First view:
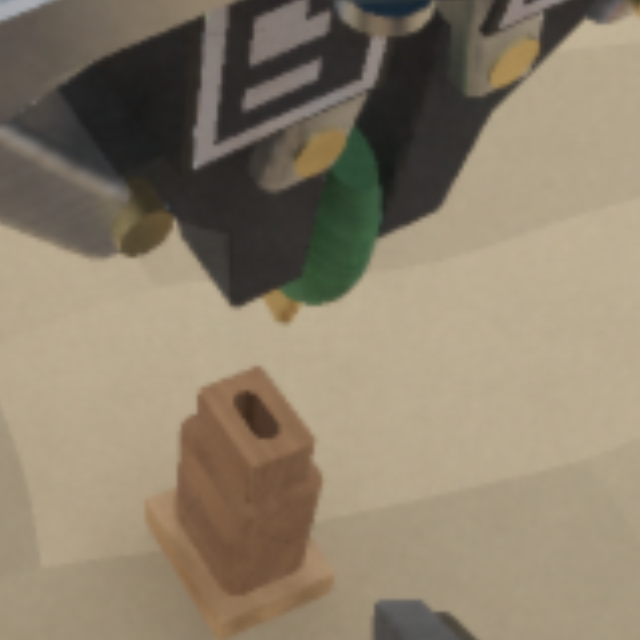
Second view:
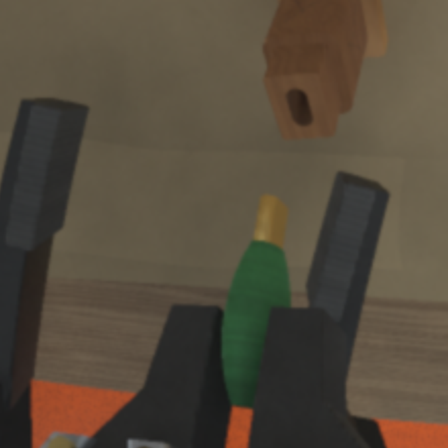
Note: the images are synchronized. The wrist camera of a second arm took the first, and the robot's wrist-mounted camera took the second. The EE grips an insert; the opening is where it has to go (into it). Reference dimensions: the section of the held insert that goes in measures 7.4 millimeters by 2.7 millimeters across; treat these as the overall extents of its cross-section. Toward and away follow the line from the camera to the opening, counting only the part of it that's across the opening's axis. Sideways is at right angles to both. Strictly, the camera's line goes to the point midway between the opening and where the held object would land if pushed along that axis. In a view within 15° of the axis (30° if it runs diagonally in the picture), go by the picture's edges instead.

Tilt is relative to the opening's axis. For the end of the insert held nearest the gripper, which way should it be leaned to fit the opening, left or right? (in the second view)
left

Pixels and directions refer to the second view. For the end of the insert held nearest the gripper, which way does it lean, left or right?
right

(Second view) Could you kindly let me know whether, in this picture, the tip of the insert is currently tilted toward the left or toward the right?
The tip is tilted toward the left.

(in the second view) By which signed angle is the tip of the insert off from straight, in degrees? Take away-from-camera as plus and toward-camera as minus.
-21°

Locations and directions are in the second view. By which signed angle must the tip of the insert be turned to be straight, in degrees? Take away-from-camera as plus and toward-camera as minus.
+21°
